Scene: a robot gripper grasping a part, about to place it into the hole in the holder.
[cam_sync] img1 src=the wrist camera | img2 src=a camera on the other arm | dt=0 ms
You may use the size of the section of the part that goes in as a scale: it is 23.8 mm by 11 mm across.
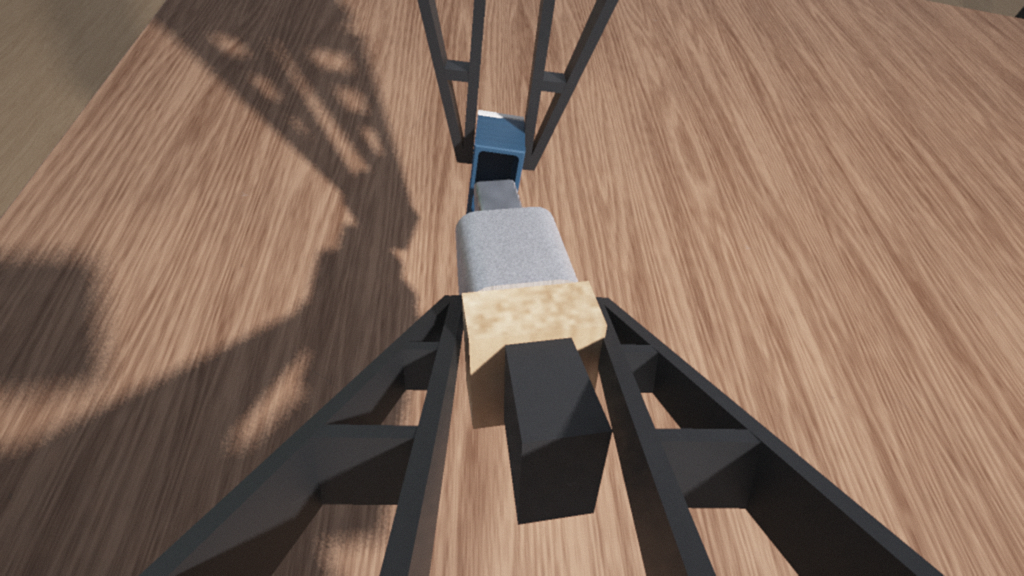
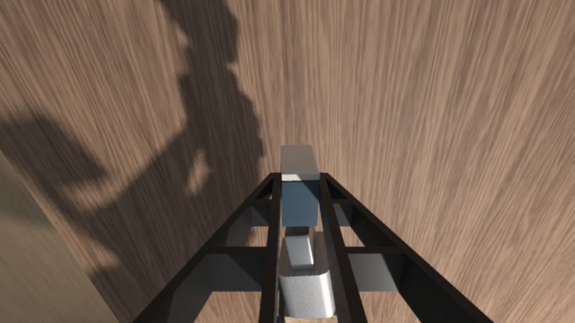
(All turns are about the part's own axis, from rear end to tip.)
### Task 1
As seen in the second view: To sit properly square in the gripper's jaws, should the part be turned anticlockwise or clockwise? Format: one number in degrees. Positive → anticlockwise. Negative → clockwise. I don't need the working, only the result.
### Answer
0

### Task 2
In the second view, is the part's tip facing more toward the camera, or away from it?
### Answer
toward

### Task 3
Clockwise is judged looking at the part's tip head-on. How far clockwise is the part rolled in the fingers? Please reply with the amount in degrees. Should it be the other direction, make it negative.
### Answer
0

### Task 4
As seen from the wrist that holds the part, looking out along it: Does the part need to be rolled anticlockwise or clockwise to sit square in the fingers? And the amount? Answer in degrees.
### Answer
0 degrees
